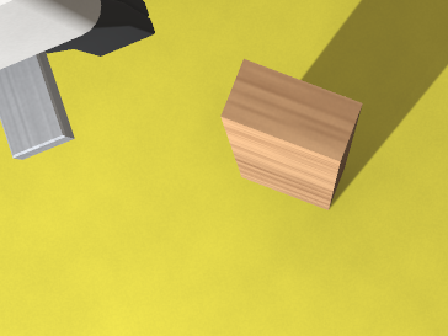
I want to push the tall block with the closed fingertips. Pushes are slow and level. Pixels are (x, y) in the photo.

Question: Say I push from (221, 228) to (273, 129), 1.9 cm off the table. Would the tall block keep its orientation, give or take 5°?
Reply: No
